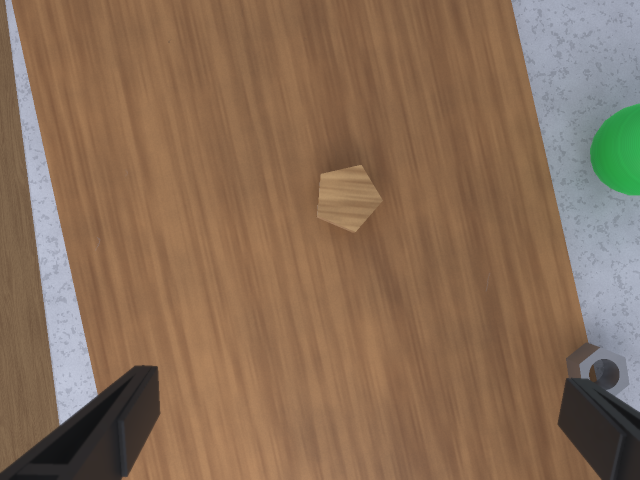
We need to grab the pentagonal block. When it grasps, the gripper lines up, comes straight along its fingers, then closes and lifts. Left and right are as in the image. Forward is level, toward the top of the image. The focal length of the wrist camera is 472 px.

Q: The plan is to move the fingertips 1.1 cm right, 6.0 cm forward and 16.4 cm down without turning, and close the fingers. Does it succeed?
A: Yes

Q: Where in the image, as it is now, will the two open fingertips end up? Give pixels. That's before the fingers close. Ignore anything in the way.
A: [274, 188] and [421, 194]

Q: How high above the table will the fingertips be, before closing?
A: 0.7 cm

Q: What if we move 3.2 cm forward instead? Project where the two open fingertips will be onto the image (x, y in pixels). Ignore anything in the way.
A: [158, 230] and [558, 244]

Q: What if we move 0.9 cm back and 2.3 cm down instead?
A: [188, 398] and [512, 407]

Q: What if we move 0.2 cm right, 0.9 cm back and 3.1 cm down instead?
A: [205, 387] and [507, 396]

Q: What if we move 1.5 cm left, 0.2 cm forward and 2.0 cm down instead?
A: [123, 355] and [456, 365]

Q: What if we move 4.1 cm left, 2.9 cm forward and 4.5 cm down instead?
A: [66, 243] and [341, 253]

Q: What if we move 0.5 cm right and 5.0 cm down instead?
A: [226, 339] and [489, 347]

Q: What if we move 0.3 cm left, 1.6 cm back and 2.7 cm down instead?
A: [178, 420] and [493, 428]

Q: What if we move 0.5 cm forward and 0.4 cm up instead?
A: [155, 370] and [573, 383]
